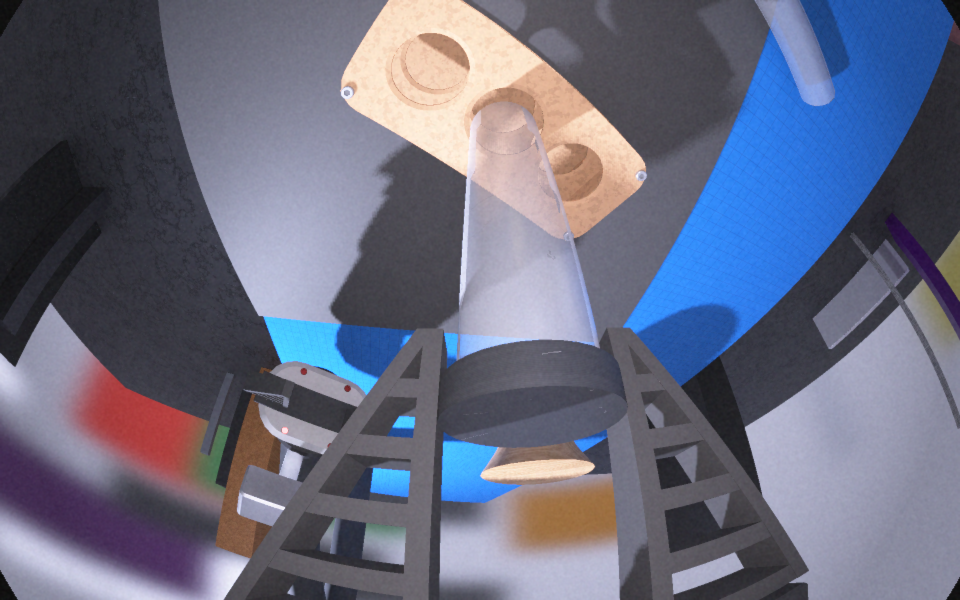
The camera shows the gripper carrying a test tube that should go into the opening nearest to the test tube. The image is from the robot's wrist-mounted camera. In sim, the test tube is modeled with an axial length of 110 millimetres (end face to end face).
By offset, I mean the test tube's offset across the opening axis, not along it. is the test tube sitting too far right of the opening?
no
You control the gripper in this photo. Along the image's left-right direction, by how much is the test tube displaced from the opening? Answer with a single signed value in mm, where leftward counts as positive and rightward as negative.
+1.8 mm
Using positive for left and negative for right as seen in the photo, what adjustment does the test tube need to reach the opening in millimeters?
-1.8 mm
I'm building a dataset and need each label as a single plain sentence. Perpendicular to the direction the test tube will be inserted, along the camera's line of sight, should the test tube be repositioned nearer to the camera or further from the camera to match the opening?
It should be repositioned nearer to the camera.
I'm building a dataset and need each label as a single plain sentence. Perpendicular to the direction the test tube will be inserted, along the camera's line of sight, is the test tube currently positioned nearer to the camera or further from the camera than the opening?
It is positioned further from the camera.
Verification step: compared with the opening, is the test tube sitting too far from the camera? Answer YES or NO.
YES
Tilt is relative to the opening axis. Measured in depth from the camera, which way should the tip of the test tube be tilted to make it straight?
Away from the camera
